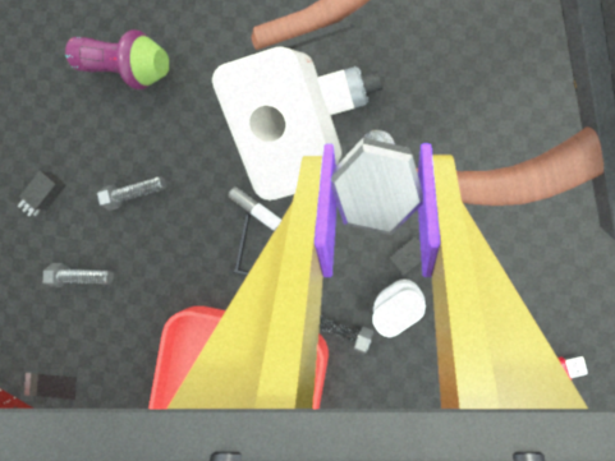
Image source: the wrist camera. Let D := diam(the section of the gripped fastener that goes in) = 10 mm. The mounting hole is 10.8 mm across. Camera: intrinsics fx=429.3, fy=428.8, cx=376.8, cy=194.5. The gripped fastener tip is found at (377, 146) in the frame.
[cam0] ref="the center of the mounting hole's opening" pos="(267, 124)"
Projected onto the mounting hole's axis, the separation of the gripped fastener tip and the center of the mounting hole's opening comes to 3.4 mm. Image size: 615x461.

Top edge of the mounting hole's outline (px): (266, 104)
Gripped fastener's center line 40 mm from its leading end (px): (377, 182)
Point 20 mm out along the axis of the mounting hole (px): (247, 133)
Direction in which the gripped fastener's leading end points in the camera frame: [0.00, -0.28, 0.96]
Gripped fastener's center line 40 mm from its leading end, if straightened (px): (377, 181)
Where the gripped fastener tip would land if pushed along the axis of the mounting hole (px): (377, 145)

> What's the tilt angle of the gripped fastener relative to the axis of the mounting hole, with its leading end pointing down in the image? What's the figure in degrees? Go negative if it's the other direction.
-0.5

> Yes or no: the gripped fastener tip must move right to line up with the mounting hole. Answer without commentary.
No

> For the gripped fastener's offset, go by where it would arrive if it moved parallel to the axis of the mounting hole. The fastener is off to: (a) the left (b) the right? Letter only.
b

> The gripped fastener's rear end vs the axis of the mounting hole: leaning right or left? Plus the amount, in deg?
0.0 degrees

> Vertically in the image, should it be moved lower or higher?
Higher

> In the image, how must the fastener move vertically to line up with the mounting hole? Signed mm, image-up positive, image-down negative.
+6 mm
